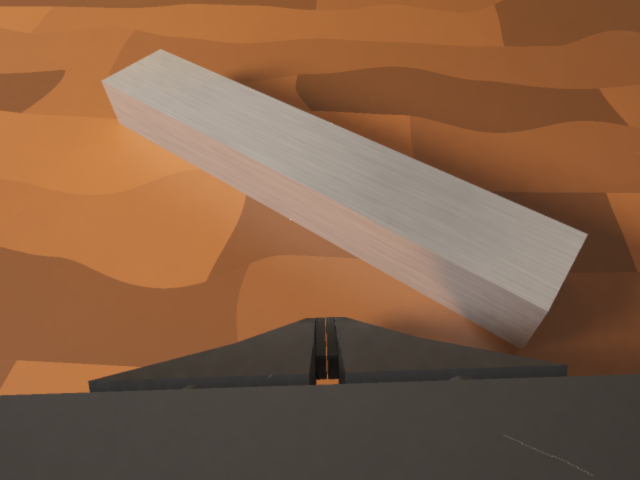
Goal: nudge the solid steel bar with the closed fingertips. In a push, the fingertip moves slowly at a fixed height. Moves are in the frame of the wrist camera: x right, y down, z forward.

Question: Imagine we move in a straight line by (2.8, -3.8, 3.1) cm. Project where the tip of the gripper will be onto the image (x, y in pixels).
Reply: (409, 192)

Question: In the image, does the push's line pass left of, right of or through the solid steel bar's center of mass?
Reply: Right of it

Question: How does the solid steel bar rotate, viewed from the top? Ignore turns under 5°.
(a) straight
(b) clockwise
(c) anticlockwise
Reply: c

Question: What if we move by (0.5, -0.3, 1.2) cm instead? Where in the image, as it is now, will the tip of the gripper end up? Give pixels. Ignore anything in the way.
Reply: (342, 306)

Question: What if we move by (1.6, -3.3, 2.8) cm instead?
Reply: (375, 208)

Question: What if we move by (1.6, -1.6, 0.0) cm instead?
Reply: (386, 264)
